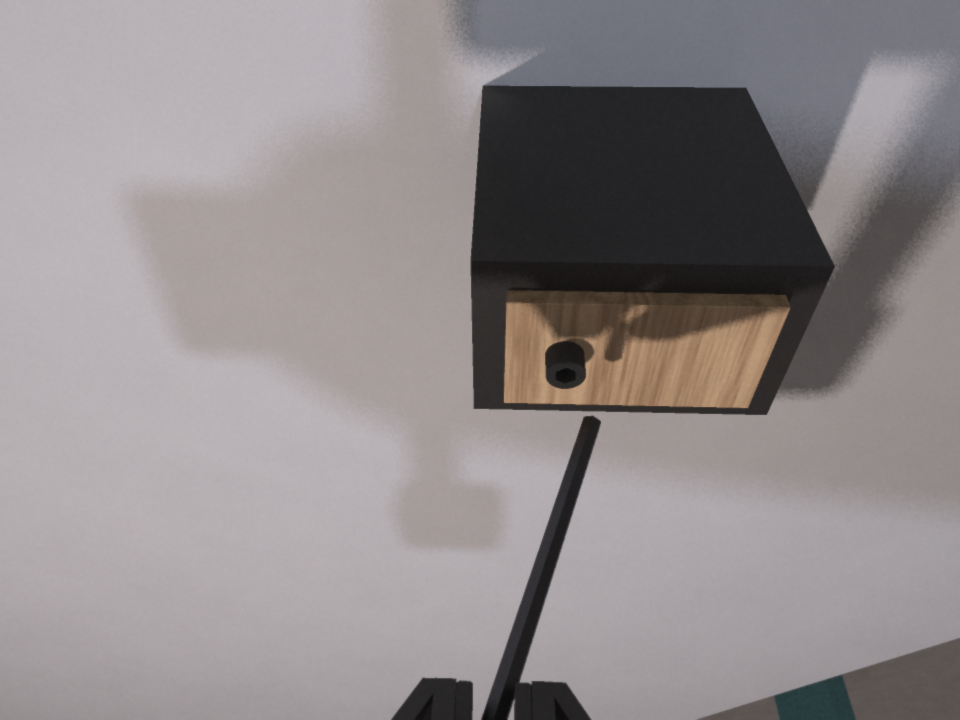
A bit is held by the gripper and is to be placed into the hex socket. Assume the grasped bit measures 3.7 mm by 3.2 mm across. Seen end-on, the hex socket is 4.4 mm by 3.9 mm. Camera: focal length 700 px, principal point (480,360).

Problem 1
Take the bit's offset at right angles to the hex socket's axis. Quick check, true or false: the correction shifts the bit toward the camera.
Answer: True

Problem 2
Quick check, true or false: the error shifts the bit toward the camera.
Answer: False

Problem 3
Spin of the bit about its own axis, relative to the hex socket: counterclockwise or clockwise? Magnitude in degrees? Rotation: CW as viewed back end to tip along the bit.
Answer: 0 deg

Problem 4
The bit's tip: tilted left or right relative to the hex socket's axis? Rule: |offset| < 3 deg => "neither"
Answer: Right
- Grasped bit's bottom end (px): (592,421)
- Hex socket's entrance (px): (565,375)
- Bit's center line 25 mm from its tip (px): (553,539)
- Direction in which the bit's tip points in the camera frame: [0.35, -0.69, 0.63]
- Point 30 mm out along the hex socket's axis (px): (575,516)

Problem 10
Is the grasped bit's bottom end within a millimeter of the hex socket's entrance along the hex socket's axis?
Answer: No
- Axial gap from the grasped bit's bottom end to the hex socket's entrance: 9.1 mm
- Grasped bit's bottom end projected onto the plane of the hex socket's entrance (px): (588,383)
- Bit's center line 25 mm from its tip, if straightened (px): (604,547)
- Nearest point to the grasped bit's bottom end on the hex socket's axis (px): (568,413)
